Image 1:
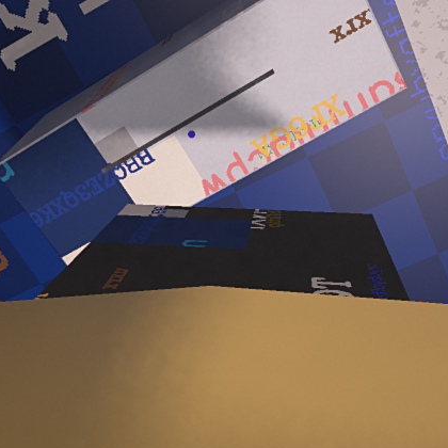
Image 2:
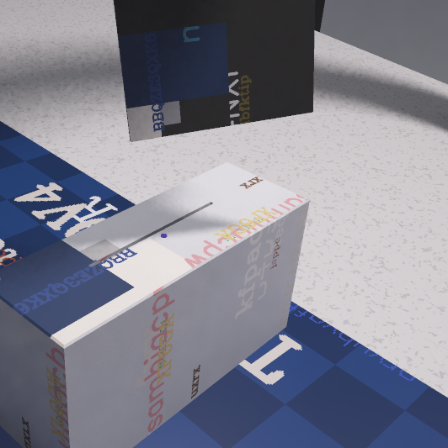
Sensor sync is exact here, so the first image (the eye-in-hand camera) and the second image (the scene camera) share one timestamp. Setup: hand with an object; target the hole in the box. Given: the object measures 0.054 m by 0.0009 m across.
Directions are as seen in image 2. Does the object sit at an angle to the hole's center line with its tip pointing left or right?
right
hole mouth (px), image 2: (156, 231)
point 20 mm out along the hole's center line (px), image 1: (179, 145)
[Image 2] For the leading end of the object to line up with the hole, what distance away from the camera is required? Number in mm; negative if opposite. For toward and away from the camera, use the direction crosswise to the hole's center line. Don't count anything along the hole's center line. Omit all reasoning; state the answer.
3.4
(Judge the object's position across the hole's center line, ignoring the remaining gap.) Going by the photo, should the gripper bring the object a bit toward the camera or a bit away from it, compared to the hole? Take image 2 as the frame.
A bit away from the camera, 3.4 mm.
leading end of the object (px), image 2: (224, 126)
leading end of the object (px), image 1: (247, 210)
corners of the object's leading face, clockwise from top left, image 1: (133, 203), (365, 213), (365, 217), (134, 207)
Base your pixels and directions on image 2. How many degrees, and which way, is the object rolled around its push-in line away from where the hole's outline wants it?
31° clockwise.
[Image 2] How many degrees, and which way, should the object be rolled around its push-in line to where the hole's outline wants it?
31° counterclockwise.
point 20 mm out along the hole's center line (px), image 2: (158, 176)
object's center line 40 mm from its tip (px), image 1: (230, 274)
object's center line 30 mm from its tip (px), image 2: (219, 15)
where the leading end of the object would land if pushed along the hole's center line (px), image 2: (213, 241)
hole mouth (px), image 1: (184, 123)
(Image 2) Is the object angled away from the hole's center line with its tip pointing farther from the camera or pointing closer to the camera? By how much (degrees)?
closer, 5°
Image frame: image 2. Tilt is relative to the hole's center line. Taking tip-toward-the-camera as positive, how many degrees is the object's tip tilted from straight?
5 degrees
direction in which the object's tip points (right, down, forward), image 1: [0.12, -0.33, 0.94]
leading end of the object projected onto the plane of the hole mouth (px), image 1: (243, 155)
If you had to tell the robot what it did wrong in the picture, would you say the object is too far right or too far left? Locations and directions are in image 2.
I'd say it's too far right.
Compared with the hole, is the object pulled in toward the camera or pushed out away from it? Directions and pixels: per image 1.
Pushed out
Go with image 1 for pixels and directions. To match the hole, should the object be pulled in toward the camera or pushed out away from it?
Pulled in
